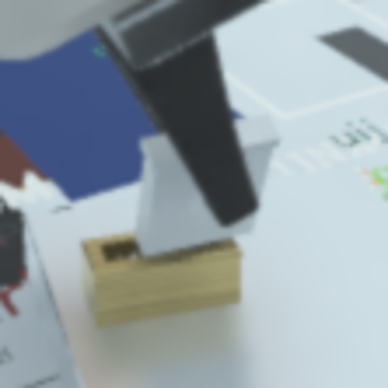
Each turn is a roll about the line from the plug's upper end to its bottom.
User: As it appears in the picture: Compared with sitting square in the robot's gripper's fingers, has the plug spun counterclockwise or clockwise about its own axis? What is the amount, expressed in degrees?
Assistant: 0°
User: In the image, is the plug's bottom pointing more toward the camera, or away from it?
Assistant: away
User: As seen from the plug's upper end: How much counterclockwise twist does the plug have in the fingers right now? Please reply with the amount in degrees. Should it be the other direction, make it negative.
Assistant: 0
